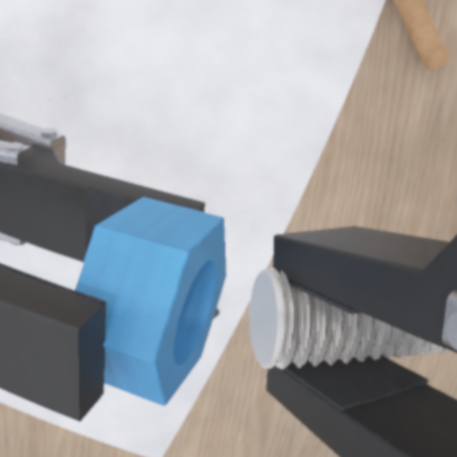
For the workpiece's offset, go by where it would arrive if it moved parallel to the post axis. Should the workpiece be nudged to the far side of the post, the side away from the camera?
Yes
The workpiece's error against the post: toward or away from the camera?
Toward
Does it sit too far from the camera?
No.
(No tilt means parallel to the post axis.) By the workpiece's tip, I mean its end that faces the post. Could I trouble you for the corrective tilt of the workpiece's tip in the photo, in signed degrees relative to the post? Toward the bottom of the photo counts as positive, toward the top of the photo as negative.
-17°
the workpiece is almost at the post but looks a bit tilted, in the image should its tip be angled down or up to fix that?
its tip should be angled up.
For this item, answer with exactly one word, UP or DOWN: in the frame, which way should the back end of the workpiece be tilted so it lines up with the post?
DOWN
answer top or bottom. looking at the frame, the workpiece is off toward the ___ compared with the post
top
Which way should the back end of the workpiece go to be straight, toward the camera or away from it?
Toward the camera, by 25°.
